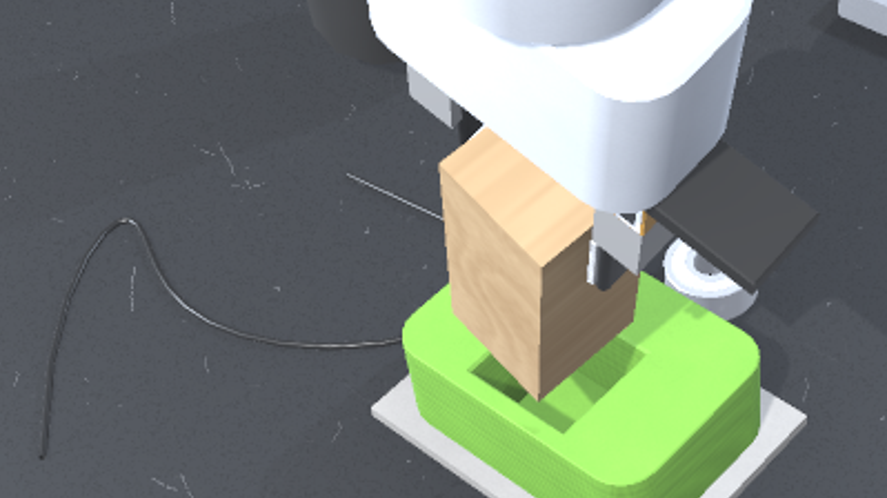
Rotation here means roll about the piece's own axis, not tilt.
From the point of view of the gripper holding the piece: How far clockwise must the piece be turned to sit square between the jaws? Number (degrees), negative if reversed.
-6.6
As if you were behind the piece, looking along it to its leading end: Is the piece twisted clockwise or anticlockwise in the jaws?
clockwise
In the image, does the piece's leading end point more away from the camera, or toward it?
away
